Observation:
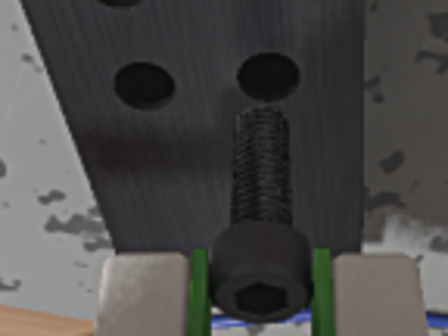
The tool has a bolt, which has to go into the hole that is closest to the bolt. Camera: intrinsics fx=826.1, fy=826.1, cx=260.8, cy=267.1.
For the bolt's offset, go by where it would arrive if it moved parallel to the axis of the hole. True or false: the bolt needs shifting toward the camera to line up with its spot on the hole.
True
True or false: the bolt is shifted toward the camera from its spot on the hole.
False
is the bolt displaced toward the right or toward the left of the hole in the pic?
toward the left
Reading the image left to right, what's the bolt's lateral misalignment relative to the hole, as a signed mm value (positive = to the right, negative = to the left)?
-1.3 mm
